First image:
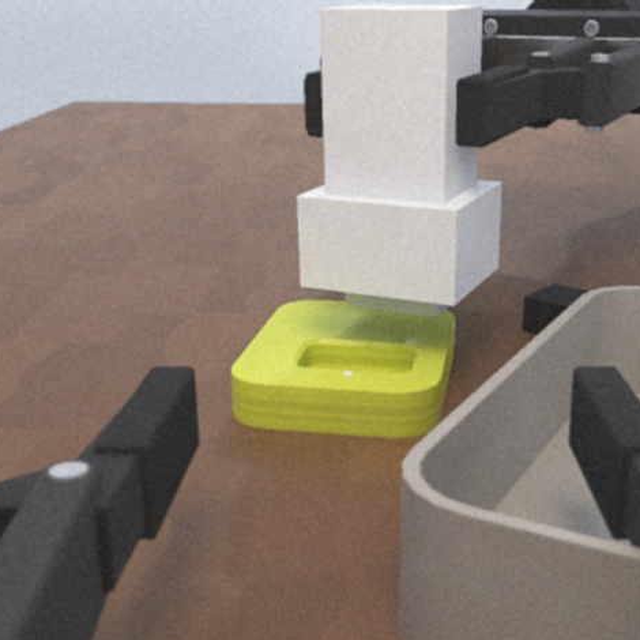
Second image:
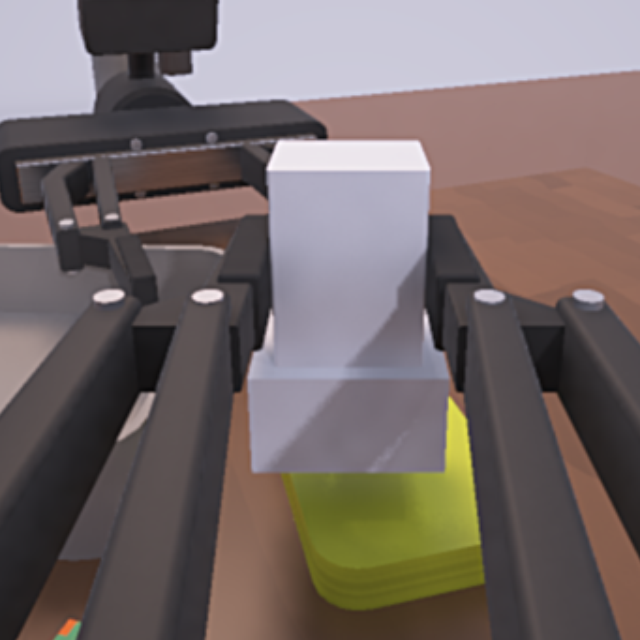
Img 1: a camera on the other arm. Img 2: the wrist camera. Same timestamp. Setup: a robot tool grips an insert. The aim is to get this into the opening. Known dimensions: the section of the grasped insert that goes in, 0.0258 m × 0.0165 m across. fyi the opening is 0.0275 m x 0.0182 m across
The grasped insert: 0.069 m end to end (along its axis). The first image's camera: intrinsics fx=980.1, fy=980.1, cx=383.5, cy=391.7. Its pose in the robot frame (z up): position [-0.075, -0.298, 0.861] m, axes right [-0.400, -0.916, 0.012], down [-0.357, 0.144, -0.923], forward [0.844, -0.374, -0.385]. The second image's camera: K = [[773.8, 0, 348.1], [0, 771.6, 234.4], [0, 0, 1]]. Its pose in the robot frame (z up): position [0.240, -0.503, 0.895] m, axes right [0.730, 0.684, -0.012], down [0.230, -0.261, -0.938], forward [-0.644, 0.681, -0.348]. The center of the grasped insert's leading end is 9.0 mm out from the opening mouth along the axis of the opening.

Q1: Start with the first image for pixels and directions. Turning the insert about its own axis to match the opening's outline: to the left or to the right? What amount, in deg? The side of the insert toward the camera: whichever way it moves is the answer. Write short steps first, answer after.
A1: Across its bottom, its midline runs from [357, 296] to [448, 307]
Matched to the opening, that would run from [354, 299] to [451, 303]
So it's rolled about 15° to the left
So: Right, 15°
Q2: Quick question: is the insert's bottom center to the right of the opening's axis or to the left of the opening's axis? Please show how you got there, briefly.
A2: Bottom at [402, 301], opening at [357, 355]
Gap along the axis ≈ 9.0 mm
Pushed straight in, it lands at [401, 335]
Its miss has a component of 44.0 px to the right
Scale that way ≈ 4.05 px/mm
Offset = 44.0 / 4.05 = 10.9 mm
So: Right
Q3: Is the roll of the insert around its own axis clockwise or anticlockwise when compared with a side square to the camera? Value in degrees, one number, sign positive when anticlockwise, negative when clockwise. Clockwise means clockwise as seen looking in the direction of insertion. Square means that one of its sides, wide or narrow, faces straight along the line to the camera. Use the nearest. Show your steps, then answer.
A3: Across its bottom, its midline runs from [357, 296] to [448, 307]
Square to the camera, that would run from [353, 301] to [451, 301]
So it's rolled about 22° clockwise
So: -22
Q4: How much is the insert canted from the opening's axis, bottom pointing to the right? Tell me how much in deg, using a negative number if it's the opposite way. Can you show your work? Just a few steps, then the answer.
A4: Bottom at [402, 301]
50 mm back along its center line: [402, 94]
If it were straight, that would be at [406, 94]
The difference has a component of 3.8 px to the left
At about 4.34 px/mm, that's 3.8 / 4.34 = 0.9 mm
Its upper end leans asin(0.9 / 50) = 1° that way, so its bottom points to the right
So: 1
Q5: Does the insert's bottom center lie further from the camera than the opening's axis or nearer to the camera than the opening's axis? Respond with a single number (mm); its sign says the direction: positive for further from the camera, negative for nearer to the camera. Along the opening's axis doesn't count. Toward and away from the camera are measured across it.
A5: 14.6
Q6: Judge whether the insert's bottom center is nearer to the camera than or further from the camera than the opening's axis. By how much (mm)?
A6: Further, 14.6 mm
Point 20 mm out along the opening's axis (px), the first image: [357, 274]
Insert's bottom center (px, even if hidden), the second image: [348, 450]
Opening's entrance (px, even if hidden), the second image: [365, 437]
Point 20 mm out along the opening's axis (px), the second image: [365, 368]
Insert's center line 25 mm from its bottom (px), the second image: [348, 352]
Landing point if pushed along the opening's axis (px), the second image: [349, 483]
